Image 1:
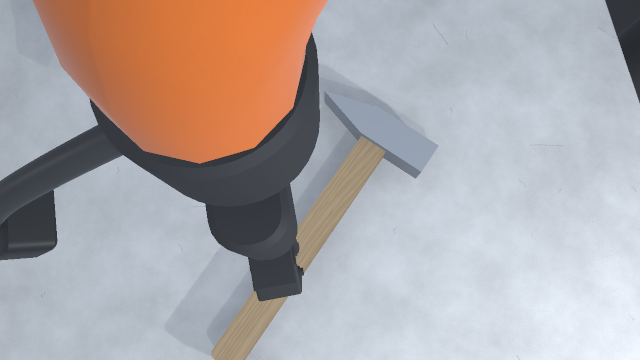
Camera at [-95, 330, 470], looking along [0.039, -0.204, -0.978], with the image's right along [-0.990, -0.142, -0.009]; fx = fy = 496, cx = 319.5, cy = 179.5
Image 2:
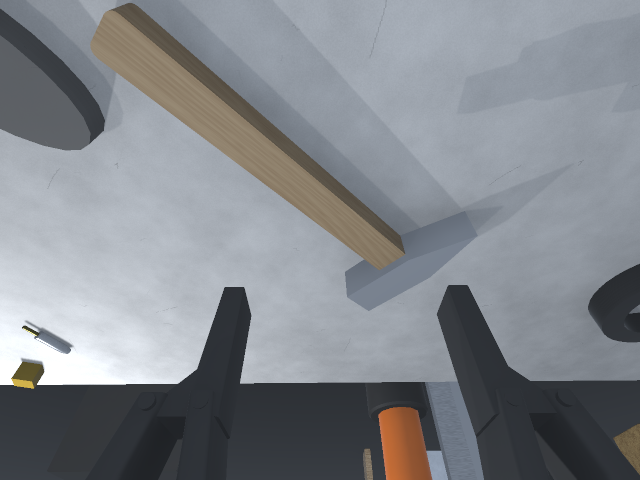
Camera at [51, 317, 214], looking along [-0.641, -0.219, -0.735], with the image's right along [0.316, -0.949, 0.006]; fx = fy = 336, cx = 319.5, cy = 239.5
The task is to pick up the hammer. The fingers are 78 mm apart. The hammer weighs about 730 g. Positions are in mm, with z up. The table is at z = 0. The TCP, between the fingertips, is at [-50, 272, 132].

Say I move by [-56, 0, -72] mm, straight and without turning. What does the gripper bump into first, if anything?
Nothing

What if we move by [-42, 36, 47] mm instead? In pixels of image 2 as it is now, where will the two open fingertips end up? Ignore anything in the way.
[108, 458] and [327, 456]

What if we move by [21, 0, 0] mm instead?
[258, 268] and [473, 266]

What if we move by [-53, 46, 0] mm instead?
[132, 349] and [296, 347]

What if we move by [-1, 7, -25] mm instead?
[241, 256] and [412, 255]
